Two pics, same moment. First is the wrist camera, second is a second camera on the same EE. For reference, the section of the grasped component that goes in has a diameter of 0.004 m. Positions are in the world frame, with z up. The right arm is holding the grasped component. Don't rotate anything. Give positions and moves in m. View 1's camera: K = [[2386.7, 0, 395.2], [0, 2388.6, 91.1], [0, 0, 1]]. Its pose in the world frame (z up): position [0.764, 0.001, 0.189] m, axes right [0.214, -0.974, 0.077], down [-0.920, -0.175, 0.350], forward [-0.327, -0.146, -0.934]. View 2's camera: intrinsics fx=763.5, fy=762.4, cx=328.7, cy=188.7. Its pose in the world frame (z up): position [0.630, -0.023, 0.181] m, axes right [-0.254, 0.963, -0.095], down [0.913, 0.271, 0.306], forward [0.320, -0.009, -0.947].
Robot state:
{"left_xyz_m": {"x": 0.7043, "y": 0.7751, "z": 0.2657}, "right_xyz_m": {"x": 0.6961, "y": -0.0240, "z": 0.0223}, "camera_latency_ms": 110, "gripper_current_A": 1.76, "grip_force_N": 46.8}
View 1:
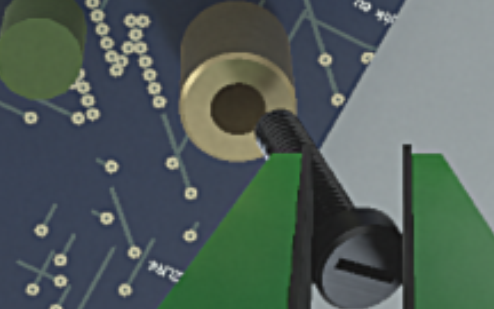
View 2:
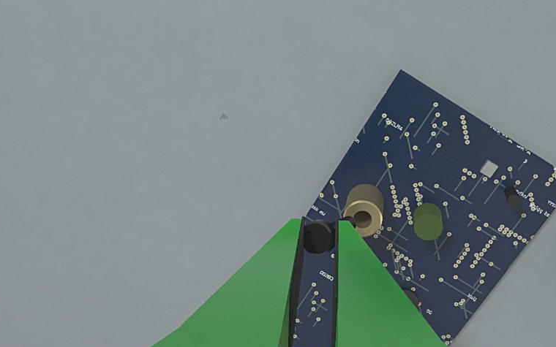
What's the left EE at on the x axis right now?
0.7043

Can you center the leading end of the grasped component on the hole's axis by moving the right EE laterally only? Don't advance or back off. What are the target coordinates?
{"x": 0.6956, "y": -0.0210, "z": 0.0223}

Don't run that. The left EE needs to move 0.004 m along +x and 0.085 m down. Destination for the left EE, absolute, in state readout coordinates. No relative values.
{"x": 0.7083, "y": 0.7751, "z": 0.1807}
